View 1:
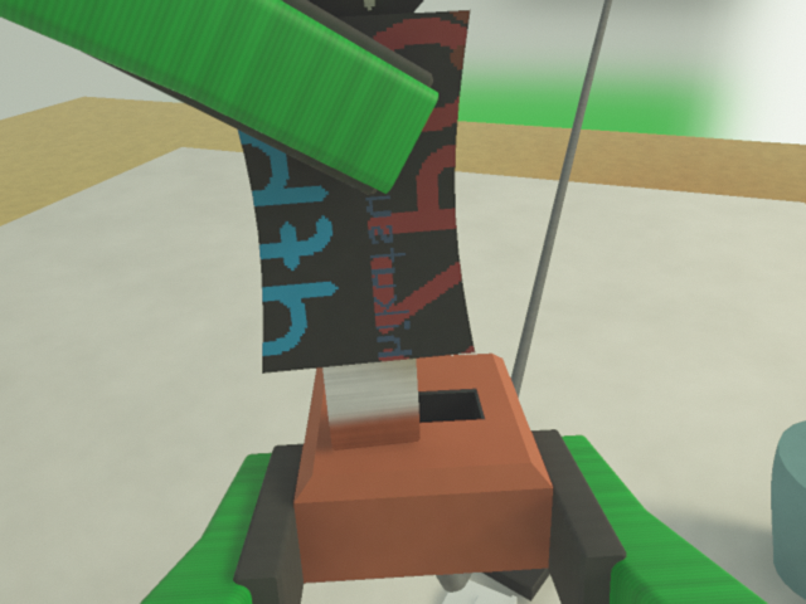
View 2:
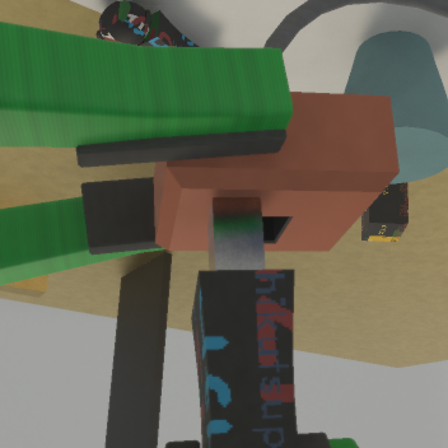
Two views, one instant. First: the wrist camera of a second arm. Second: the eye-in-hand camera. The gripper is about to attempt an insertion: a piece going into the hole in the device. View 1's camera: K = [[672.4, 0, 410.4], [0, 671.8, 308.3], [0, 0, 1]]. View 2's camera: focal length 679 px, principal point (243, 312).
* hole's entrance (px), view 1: (436, 405)
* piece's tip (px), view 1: (375, 431)
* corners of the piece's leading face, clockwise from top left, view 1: (334, 421), (412, 413), (418, 441), (334, 450)
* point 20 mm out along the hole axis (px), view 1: (433, 287)
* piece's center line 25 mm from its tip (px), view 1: (361, 273)
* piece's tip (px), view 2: (232, 211)
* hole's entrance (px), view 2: (259, 230)
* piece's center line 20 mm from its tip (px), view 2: (238, 324)
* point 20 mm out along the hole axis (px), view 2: (266, 334)
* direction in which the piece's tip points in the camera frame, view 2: [-0.05, -0.97, 0.26]
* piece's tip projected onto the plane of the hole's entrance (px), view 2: (232, 210)
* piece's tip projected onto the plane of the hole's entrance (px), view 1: (375, 432)
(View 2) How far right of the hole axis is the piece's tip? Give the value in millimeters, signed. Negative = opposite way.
-5
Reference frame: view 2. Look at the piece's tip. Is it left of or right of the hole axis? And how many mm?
5 mm left
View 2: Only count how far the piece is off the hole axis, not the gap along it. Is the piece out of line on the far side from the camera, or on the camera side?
On the camera side, 11 mm.
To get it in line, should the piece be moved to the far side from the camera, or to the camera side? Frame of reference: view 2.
To the far side from the camera, 11 mm.
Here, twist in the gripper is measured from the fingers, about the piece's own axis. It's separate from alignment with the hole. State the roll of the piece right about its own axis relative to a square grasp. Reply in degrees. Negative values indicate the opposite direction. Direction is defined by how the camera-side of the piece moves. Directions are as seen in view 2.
5.2
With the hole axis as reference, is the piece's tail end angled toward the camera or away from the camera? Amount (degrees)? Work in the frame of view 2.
1.1 degrees toward
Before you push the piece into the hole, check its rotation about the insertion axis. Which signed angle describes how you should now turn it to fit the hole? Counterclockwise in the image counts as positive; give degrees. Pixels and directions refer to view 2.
-3.4°
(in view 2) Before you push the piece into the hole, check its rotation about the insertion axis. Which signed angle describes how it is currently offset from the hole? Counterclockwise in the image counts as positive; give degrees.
+3.4°
